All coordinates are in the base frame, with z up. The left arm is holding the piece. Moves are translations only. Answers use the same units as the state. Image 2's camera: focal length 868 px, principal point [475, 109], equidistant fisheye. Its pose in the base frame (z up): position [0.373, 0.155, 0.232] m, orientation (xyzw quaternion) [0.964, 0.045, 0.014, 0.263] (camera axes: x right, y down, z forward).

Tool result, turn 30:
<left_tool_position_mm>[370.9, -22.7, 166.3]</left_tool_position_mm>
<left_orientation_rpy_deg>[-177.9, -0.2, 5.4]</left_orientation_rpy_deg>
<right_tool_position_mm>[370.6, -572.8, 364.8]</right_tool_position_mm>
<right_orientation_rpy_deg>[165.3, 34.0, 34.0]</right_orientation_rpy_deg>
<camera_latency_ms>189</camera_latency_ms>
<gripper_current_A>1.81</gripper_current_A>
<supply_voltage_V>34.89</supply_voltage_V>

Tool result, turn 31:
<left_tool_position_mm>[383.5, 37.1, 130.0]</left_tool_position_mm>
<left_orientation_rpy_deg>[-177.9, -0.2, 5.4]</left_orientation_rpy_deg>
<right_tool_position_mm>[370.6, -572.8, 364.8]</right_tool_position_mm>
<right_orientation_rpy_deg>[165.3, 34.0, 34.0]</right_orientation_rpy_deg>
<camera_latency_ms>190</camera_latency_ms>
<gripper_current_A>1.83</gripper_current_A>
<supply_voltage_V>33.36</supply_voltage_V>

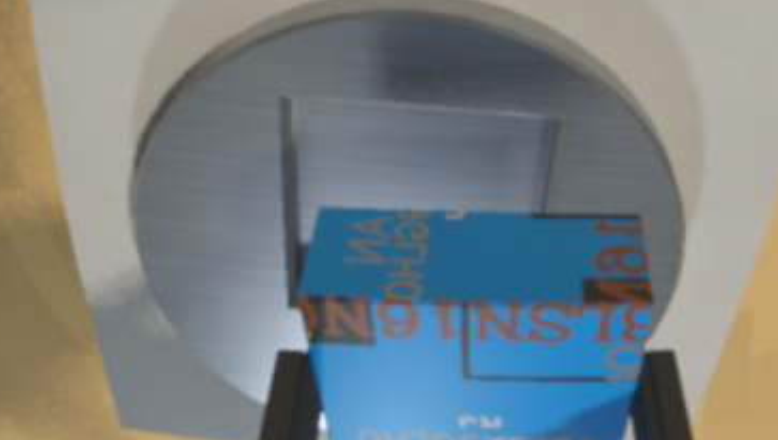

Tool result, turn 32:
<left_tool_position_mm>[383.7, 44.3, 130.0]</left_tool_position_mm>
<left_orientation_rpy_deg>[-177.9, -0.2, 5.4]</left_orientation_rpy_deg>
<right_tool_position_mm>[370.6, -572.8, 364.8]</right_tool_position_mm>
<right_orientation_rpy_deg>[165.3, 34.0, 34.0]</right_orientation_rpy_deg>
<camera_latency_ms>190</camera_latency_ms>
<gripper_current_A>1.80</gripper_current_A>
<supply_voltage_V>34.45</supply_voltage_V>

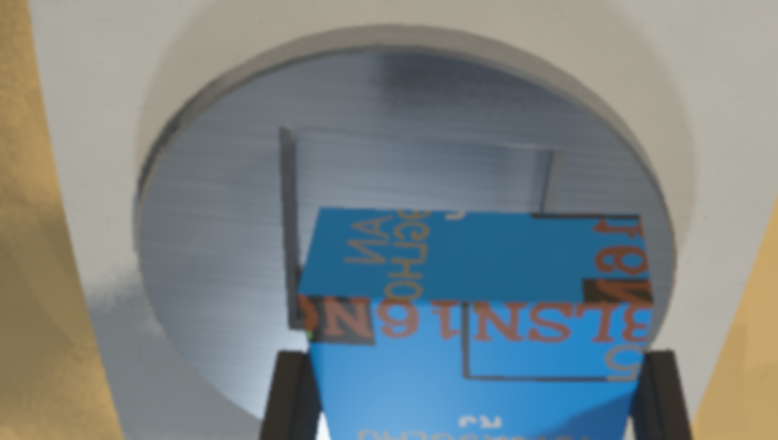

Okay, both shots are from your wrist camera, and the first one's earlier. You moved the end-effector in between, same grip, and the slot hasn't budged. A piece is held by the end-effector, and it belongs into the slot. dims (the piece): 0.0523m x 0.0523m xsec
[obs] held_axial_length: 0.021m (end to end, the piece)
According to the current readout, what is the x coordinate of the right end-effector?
370.6
